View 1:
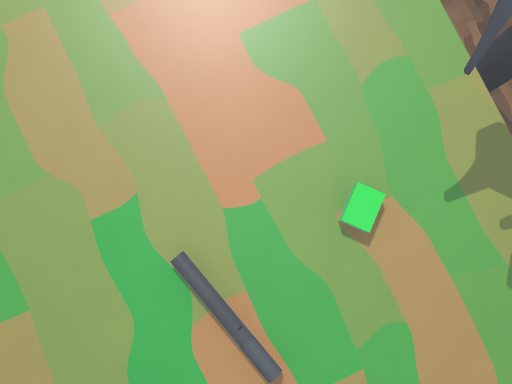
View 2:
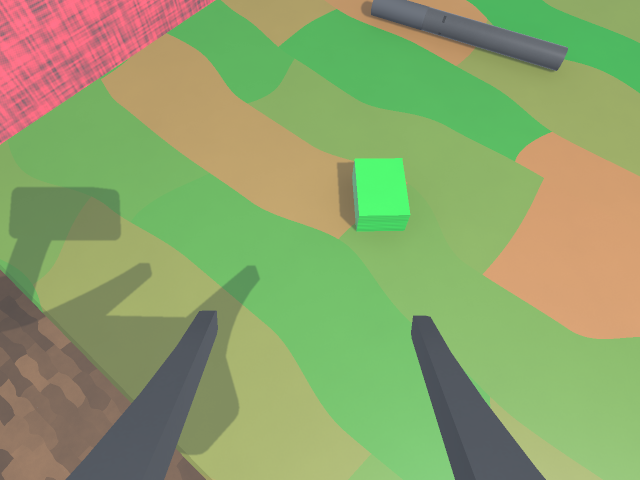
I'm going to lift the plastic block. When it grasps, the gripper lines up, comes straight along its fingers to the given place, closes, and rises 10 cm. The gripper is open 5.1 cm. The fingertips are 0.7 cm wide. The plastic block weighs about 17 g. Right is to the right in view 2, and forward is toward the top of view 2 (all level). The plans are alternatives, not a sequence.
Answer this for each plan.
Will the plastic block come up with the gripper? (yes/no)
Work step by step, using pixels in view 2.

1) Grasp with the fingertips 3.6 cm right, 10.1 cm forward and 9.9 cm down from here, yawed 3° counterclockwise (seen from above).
Open fingertips: (333, 201) and (423, 199)
Their height above the table: 1.0 cm
Way in: clear.
The fingers overlap it by 1.5 cm from their tips.
Width at the pads: 2.7 cm
Once gripped, the pads press on it head-on.
Weight: about 17 g
Center of mass: (379, 194)
The pads can hold that.
Answer: yes

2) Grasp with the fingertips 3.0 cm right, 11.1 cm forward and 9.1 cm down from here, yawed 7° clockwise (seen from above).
Open fingertips: (323, 173) and (414, 184)
Their height above the table: 1.8 cm
Way in: clear.
The fingers overlap it by 0.3 cm from their tips.
Width at the pads: 2.7 cm
Once gripped, the pads press on it about 10° from head-on.
Weight: about 17 g
Center of mass: (379, 194)
The pads can hold that.
Answer: yes

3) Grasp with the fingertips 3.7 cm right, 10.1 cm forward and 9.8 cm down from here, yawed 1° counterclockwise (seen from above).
Open fingertips: (335, 199) and (426, 201)
Their height above the table: 1.1 cm
Way in: clear.
The fingers overlap it by 1.4 cm from their tips.
Width at the pads: 2.7 cm
Once gripped, the pads press on it head-on.
Weight: about 17 g
Center of mass: (379, 194)
The pads can hold that.
Answer: yes

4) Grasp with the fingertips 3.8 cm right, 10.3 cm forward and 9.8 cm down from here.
Open fingertips: (336, 196) and (426, 198)
Their height above the table: 1.1 cm
Way in: clear.
The fingers overlap it by 1.4 cm from their tips.
Width at the pads: 2.7 cm
Once gripped, the pads press on it head-on.
Weight: about 17 g
Center of mass: (379, 194)
The pads can hold that.
Answer: yes

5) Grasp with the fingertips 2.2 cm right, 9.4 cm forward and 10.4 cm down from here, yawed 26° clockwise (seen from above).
Open fingertips: (314, 198) and (395, 234)
Their height above the table: 0.5 cm
Way in: clear.
The fingers overlap it by 1.0 cm from their tips.
They only catch its edge, so the first finger pushes it aside.
Answer: no

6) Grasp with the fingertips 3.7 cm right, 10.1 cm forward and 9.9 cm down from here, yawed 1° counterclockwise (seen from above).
Open fingertips: (335, 200) and (425, 201)
Their height above the table: 1.0 cm
Way in: clear.
The fingers overlap it by 1.5 cm from their tips.
Width at the pads: 2.7 cm
Once gripped, the pads press on it head-on.
Weight: about 17 g
Center of mass: (379, 194)
The pads can hold that.
Answer: yes
